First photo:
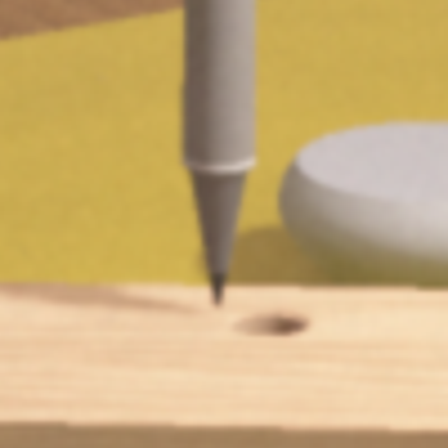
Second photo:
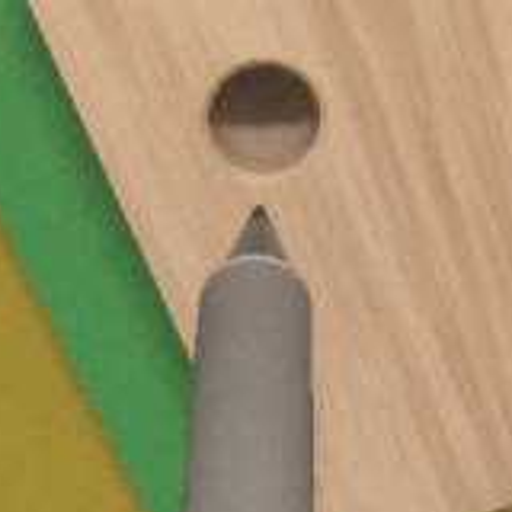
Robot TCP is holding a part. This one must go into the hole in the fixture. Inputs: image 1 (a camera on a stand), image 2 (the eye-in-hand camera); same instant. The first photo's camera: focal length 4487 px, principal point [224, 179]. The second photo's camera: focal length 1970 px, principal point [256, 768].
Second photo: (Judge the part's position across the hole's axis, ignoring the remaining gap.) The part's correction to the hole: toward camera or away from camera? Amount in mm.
Toward camera, 8.1 mm.
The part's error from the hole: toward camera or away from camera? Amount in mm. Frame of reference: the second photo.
Away from camera, 8.1 mm.
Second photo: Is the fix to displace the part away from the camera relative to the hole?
No
